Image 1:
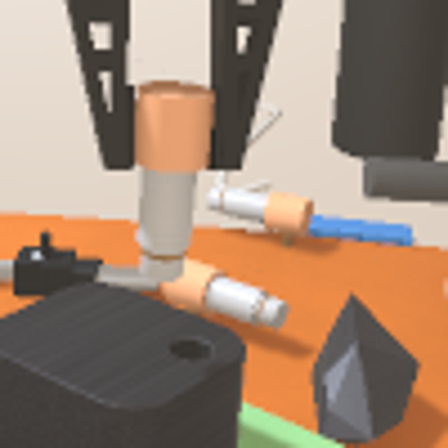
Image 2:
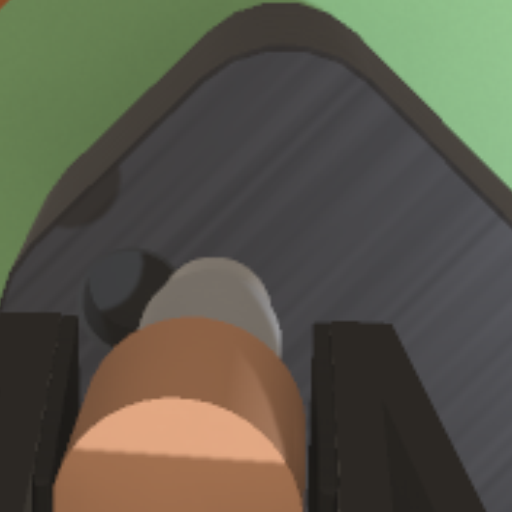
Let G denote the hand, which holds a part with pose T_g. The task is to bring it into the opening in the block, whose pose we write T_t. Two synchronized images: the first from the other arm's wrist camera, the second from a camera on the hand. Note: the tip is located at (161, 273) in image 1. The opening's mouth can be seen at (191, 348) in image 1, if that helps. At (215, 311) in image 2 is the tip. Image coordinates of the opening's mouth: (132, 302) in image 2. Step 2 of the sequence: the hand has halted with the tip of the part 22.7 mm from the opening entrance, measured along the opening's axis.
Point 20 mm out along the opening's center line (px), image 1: (196, 272)
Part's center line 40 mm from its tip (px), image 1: (175, 100)
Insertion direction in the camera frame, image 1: [-0.05, 0.85, 0.52]
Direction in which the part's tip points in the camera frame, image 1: [-0.08, 0.86, 0.50]
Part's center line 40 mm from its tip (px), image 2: (178, 507)
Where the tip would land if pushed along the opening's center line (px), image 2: (220, 242)
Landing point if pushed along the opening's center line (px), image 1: (157, 361)

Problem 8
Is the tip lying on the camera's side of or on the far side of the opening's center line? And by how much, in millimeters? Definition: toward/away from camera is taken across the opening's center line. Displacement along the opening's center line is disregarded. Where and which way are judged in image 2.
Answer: Camera's side, 7.5 mm

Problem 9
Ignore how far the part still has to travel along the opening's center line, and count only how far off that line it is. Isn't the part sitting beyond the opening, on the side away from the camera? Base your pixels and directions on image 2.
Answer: No

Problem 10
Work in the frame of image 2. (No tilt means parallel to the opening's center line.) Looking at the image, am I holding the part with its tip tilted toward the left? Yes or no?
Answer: No

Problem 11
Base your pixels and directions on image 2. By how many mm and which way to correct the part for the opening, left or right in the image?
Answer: 7.7 mm left

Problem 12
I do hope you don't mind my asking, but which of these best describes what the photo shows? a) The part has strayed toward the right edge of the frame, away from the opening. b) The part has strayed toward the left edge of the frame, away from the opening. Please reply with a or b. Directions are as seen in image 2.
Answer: a

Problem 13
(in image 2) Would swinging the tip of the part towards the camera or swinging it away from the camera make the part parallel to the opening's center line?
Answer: Away

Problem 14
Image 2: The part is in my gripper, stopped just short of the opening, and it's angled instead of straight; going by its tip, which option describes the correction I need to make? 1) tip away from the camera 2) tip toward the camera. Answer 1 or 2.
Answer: 1
